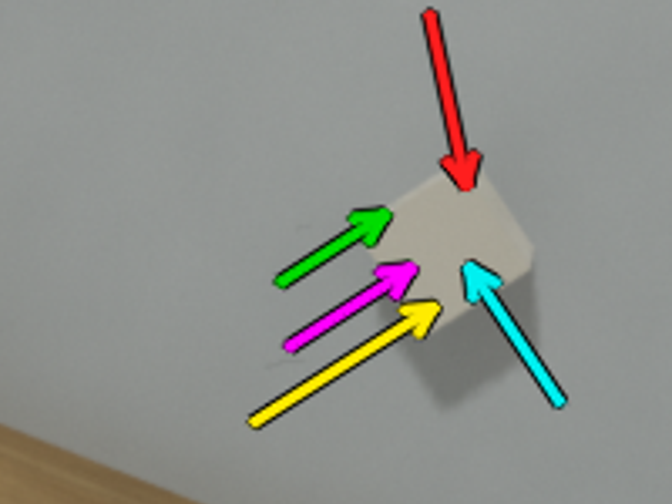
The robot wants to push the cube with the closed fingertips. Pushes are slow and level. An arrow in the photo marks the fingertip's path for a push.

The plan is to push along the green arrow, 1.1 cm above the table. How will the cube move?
It slides, and turns clockwise by about 30° (seen from above).
